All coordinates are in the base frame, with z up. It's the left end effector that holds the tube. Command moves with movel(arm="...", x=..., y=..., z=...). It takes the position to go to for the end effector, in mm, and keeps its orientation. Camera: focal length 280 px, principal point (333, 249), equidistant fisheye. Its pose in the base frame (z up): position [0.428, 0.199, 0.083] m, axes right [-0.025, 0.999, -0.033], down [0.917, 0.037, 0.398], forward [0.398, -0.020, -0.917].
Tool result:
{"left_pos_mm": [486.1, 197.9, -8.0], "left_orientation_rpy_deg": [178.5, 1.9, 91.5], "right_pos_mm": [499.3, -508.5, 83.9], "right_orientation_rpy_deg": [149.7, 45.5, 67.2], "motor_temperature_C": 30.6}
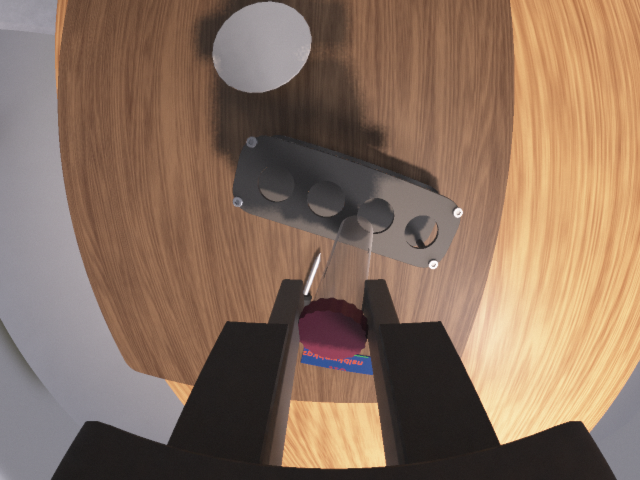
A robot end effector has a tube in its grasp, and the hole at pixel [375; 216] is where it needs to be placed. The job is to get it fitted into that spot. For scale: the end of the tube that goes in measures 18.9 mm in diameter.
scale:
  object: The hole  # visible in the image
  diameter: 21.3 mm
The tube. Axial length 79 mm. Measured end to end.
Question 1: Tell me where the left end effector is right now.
[486.1, 197.9, -8.0]

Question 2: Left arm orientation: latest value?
[178.5, 1.9, 91.5]

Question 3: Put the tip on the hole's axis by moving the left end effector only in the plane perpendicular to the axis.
movel(arm="left", x=478.7, y=208.7, z=-8.0)
